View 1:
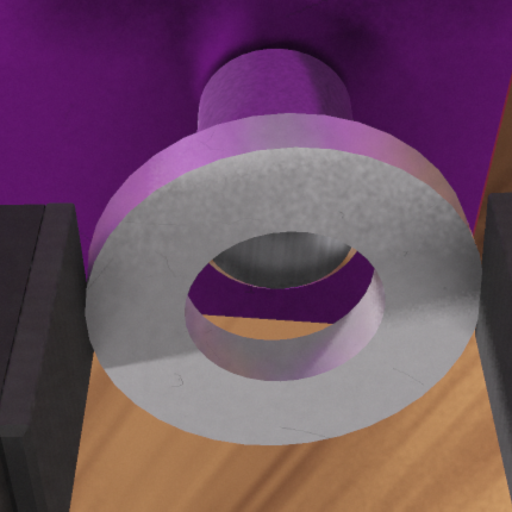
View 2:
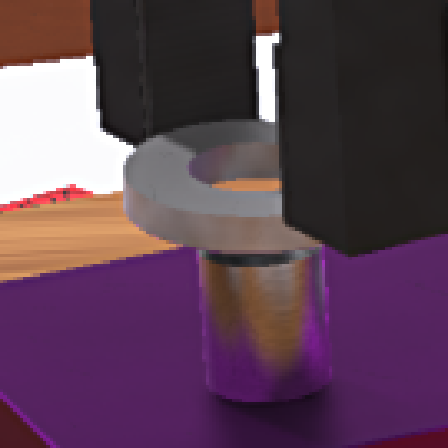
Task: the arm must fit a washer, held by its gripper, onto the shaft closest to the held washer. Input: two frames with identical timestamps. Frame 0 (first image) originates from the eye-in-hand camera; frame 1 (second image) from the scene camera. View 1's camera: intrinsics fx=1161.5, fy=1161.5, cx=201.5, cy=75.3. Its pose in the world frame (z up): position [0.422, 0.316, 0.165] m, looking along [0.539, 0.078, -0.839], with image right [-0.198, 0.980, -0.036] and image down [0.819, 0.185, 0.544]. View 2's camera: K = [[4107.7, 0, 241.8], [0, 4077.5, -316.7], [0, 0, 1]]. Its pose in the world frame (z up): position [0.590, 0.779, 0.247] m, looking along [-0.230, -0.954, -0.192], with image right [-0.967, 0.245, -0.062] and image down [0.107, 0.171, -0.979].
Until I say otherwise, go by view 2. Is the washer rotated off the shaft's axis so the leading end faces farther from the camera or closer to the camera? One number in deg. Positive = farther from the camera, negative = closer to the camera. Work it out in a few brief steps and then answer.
If it were straight, the washer would be seen about 72° from end-on
It's seen about 68° from end-on
Its tail end leans 72 - 68 = 4° closer to the camera, so its leading end points farther from the camera
Answer: 4
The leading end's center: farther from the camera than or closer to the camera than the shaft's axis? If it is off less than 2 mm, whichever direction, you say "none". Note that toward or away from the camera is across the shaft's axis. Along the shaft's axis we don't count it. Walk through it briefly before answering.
View 2: leading end at (255, 203), shaft at (259, 238)
View 1: leading end at (279, 269), shaft at (278, 232)
Let g be the gap along the axis, d the offset away from view 2's camera, and s the offset to the right in view 2
s ≈ -0.2 mm
In view 2 it looks 4.1 mm out along the axis: 0.95 g + 0.32 d = 4.1
In view 1 it looks 0.0 mm across the axis (right is positive): -0.88 d + 0.47 s = 0.0
Solving: g = 4.4 mm, d = -0.1 mm
Answer: none
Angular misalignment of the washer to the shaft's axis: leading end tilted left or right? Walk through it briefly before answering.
Leading end at (255, 203)
10 mm back along its center line: (254, 123)
If it were straight, that would be at (250, 122)
The difference has a component of 4.2 px right
At about 8.6 px/mm, that's 4.2 / 8.6 = 0.5 mm
Its tail end leans asin(0.5 / 10) = 3° that way, so its leading end points left
Answer: left
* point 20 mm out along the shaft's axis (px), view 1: (283, 420)
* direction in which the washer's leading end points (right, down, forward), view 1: [-0.04, -0.53, 0.85]
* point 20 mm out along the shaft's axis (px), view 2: (249, 75)
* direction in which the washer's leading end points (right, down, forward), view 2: [0.01, 0.97, 0.25]
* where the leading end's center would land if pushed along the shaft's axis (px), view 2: (257, 238)
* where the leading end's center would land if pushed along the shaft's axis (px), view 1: (278, 234)
